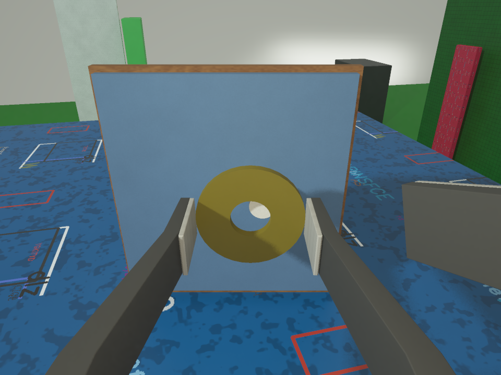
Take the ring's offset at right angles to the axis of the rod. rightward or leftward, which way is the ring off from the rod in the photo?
leftward
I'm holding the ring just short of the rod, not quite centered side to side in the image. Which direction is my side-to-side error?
Leftward.
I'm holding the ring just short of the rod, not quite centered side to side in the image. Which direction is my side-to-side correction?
Rightward.
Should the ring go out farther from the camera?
No
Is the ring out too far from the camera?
Yes
